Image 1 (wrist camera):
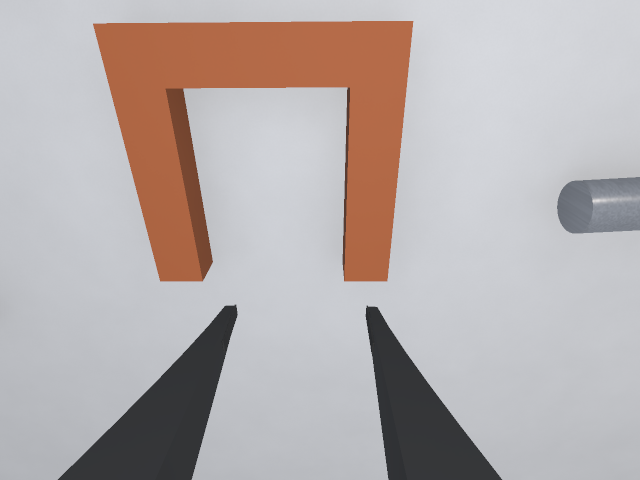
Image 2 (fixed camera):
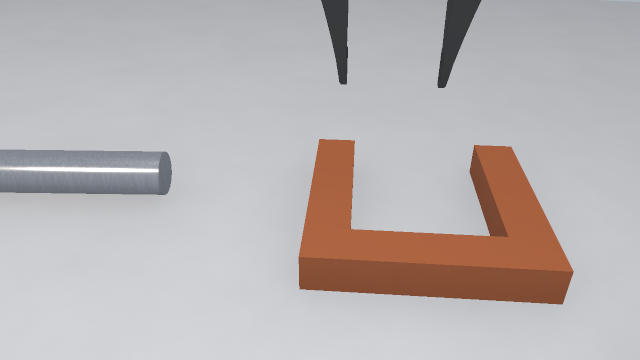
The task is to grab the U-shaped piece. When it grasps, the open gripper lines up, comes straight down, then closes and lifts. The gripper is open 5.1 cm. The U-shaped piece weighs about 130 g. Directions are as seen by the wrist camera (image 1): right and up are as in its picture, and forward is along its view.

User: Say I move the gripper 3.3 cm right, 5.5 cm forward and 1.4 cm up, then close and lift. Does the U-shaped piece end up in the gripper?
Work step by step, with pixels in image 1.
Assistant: Open fingertips: (319, 264) and (412, 264)
Their height above the table: 0.8 cm
Way in: clear.
The fingers overlap it by 1.1 cm from their tips.
Width at the pads: 2.2 cm
Once gripped, the pads press on it head-on.
Weight: about 130 g
Center of mass: (265, 143), 8.3 cm horizontally from the middle of where it's gripped
The pads can hold that.
Answer: Yes
